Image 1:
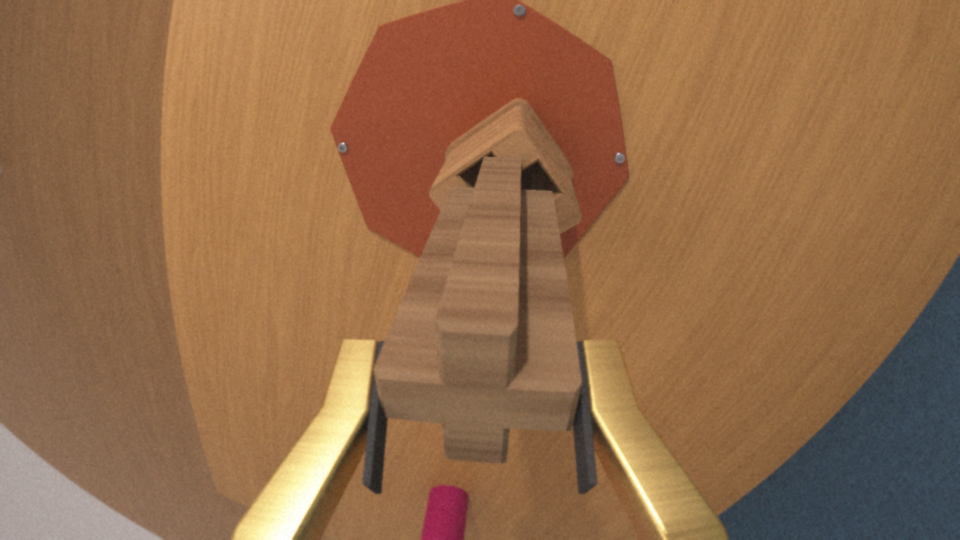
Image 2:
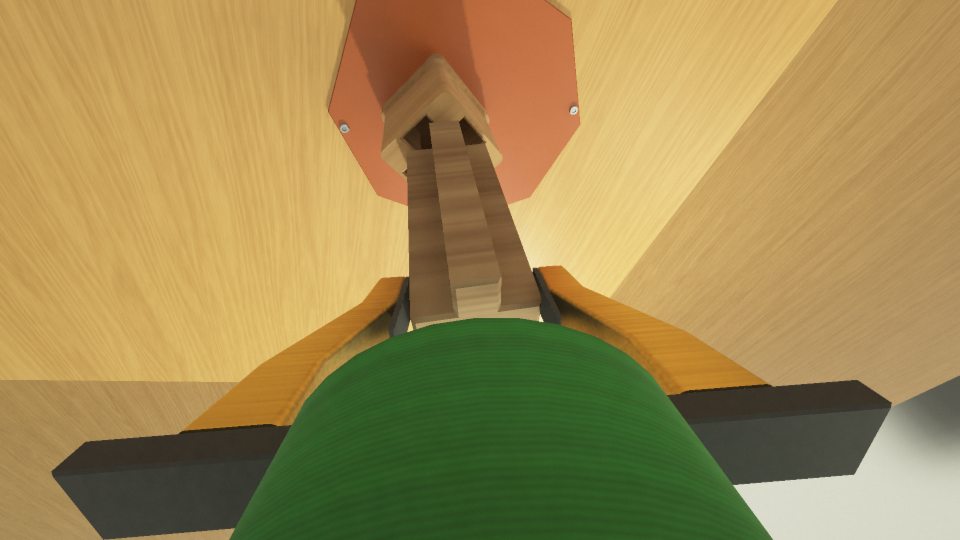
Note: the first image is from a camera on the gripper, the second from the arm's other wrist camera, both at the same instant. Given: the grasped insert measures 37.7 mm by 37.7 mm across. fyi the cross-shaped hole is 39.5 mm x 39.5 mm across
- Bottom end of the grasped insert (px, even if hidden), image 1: (501, 204)
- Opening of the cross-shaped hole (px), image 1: (505, 205)
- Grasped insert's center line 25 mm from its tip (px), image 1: (497, 231)
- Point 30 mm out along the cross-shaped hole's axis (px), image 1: (502, 241)
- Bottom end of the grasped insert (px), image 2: (447, 159)
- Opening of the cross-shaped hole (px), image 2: (443, 157)
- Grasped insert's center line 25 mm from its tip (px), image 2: (452, 186)
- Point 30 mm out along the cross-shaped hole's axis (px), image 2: (449, 188)
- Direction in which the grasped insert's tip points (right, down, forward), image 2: [-0.15, -0.70, 0.70]
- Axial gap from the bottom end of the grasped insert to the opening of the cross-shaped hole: 1 mm
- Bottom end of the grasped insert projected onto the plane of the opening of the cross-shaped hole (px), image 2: (447, 158)
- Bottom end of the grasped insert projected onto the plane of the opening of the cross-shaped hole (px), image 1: (501, 203)
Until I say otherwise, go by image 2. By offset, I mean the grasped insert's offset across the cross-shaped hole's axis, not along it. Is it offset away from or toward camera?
Away
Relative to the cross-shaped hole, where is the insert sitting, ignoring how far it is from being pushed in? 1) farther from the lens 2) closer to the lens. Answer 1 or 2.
1
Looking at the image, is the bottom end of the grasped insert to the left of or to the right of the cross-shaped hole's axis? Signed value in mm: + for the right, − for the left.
2
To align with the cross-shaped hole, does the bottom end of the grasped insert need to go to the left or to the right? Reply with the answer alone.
Left
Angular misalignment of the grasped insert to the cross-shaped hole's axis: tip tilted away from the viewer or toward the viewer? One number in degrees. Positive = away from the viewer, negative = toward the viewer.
-2
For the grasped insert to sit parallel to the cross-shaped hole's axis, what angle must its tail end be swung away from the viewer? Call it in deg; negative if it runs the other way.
-2
